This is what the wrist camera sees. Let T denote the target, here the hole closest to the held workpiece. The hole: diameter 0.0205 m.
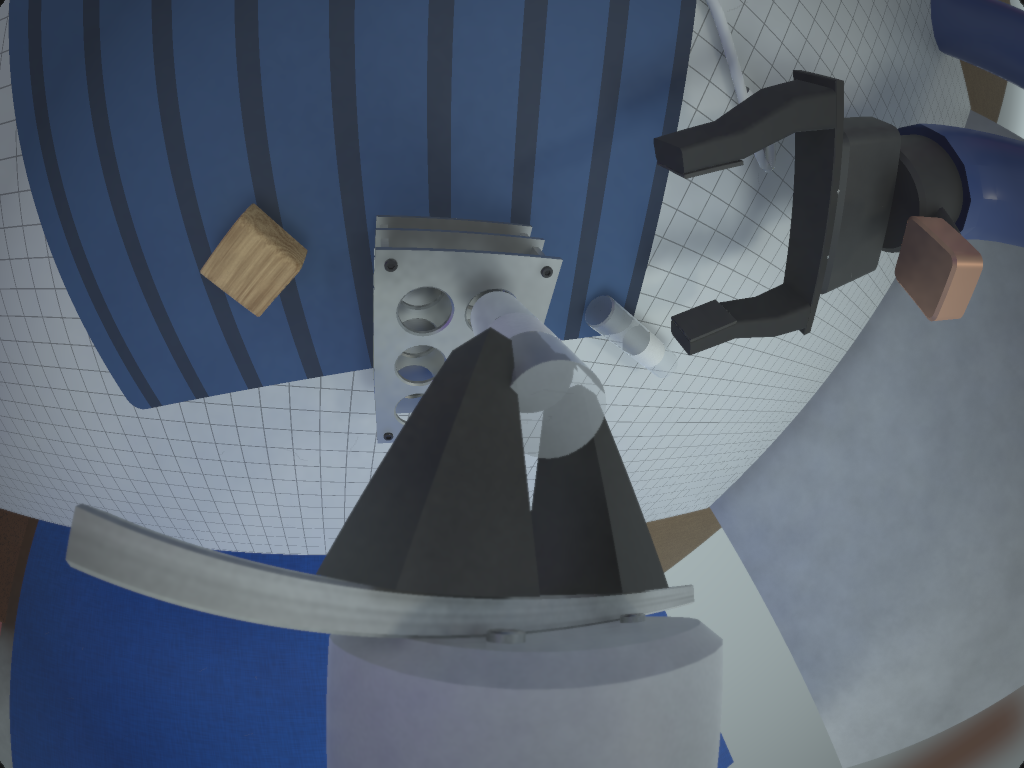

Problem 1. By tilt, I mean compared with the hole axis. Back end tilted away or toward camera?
toward
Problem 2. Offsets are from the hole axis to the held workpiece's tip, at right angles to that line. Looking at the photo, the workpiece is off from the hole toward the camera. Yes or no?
Yes
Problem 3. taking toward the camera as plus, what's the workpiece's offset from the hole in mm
+4.1 mm
